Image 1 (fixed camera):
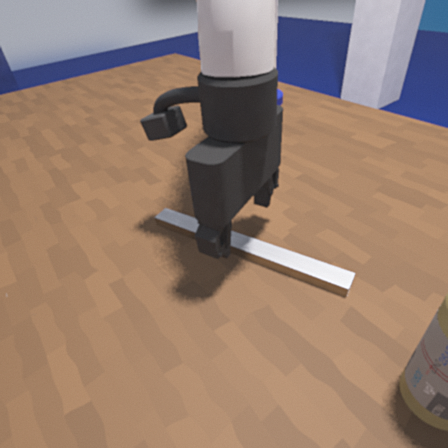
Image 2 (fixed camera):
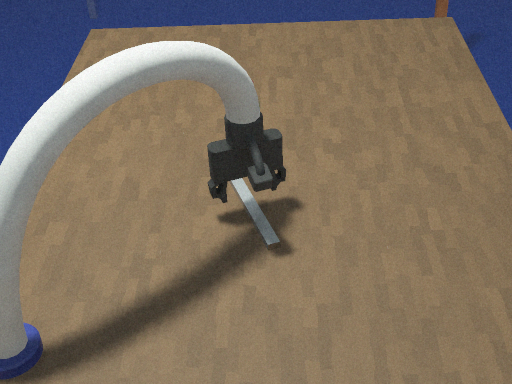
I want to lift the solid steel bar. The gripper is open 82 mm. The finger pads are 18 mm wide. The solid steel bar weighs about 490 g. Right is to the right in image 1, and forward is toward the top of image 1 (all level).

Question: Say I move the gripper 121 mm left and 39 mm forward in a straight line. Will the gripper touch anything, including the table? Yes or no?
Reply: No
